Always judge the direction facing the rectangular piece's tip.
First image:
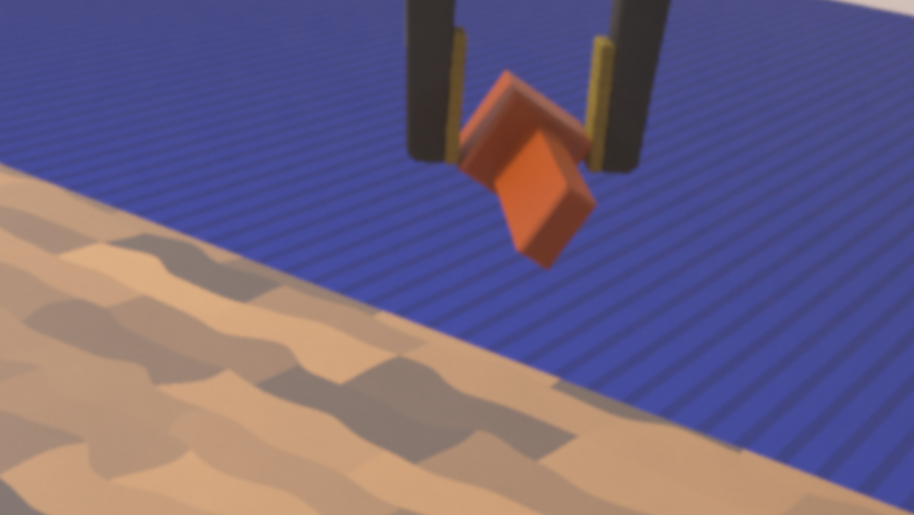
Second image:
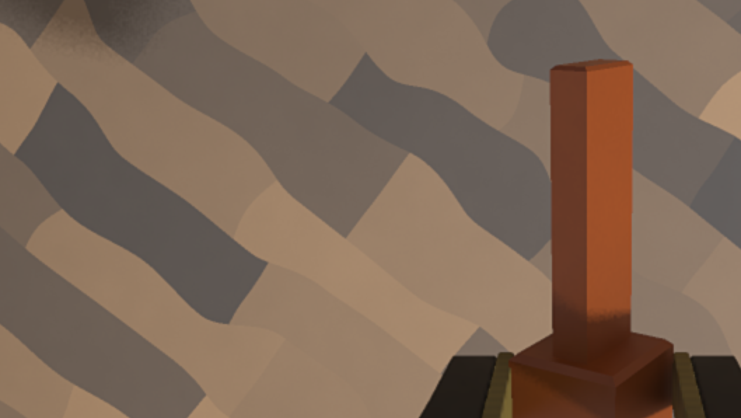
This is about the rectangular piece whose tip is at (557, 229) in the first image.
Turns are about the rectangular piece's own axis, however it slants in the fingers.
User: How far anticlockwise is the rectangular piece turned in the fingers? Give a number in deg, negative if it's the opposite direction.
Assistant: -31
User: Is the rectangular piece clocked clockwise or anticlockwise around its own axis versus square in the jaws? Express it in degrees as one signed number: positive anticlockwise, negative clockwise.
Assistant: -31
